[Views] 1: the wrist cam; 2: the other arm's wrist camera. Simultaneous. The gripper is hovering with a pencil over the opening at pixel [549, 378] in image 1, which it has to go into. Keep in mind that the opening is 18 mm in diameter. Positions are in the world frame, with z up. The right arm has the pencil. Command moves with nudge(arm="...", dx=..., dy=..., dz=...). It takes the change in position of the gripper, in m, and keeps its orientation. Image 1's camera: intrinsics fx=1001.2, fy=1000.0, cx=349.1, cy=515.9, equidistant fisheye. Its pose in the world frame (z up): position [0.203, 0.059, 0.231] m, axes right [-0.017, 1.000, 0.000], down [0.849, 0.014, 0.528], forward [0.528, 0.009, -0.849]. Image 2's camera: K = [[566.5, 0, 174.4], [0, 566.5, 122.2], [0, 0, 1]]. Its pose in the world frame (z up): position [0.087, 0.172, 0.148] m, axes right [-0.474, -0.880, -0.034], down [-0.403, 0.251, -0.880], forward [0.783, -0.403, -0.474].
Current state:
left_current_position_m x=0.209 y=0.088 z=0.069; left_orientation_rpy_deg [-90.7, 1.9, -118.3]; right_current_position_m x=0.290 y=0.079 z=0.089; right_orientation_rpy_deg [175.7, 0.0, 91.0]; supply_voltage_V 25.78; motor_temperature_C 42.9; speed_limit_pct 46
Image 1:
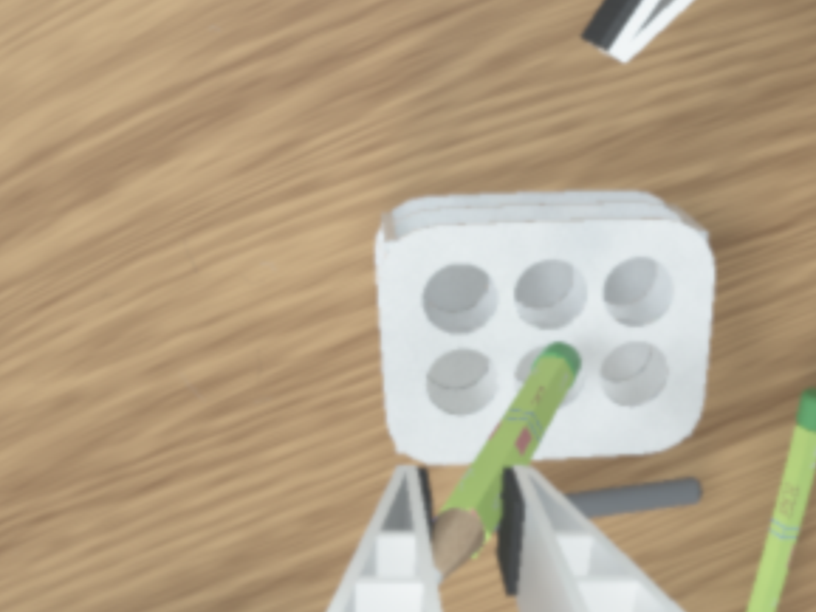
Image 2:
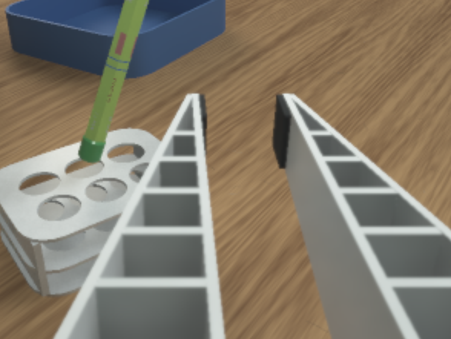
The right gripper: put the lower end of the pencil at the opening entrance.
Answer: nudge(arm="right", dx=0.009, dy=0.000, dz=-0.009)
